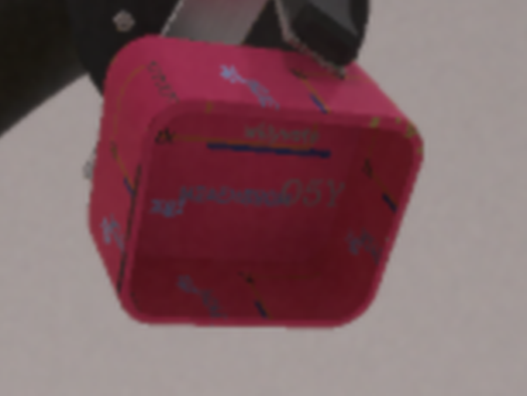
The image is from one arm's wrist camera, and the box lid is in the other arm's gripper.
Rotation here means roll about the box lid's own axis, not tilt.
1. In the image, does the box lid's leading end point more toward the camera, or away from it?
toward
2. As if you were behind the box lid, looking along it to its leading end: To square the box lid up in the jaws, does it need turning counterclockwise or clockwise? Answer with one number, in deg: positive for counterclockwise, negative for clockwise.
+21
